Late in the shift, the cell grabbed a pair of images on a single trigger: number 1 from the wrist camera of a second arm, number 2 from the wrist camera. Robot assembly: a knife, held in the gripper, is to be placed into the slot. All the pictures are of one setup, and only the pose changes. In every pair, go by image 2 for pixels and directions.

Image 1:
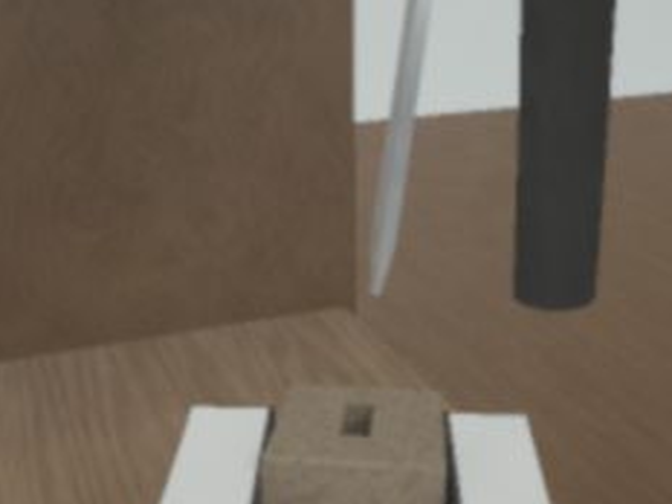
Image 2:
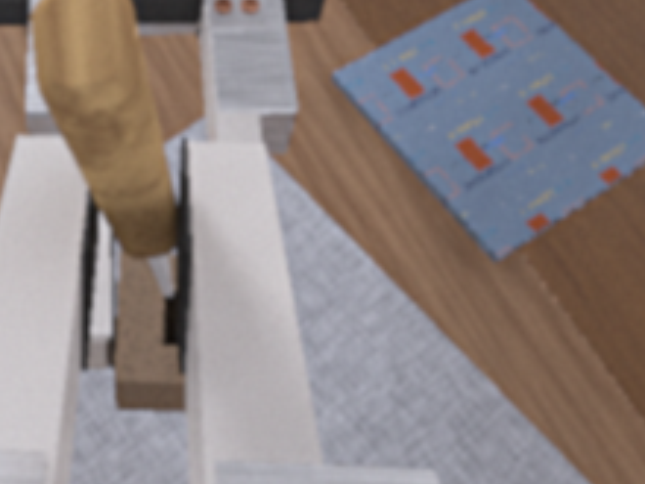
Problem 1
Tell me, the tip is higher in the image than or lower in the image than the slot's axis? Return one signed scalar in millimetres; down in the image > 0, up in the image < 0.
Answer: -4.0
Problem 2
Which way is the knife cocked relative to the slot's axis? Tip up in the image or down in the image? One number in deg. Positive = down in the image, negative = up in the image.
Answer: -4.7
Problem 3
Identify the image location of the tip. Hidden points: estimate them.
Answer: [168, 277]
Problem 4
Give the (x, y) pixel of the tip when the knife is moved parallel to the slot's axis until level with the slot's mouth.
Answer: [164, 301]
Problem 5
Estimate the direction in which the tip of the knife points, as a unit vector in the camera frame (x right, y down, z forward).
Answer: [0.12, 0.35, 0.93]

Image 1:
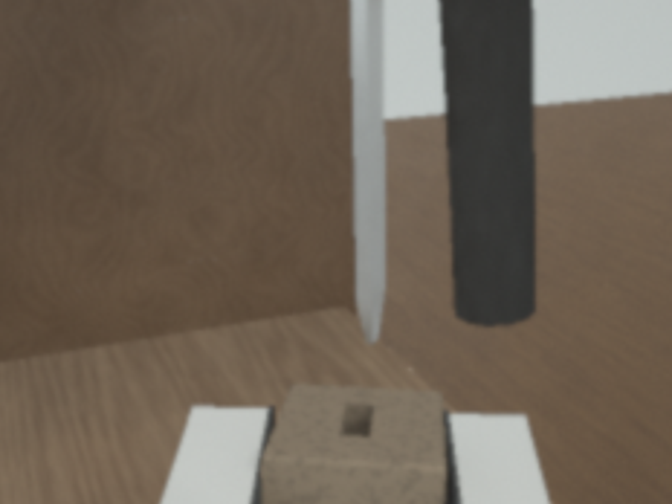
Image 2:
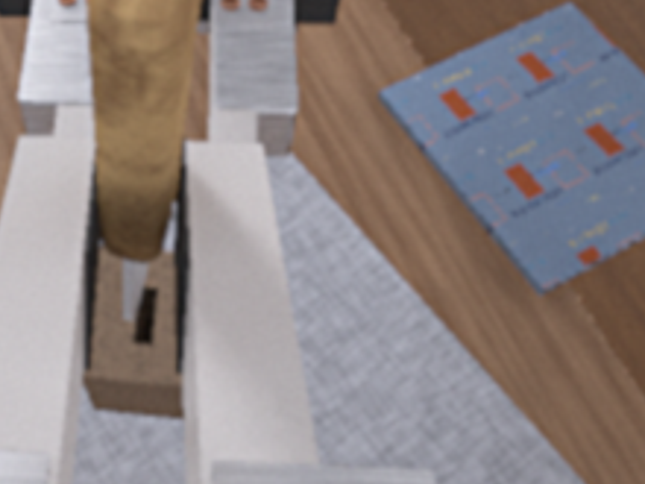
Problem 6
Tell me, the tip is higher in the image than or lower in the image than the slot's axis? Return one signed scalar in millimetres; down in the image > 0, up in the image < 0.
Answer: 1.2
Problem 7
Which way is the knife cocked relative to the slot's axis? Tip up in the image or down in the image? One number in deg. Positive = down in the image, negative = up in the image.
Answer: -0.4
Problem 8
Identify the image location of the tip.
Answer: [135, 305]
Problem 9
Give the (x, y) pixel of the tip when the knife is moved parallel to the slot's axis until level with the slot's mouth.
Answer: [137, 320]
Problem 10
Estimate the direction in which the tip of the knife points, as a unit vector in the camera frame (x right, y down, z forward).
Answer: [0.02, 0.45, 0.89]
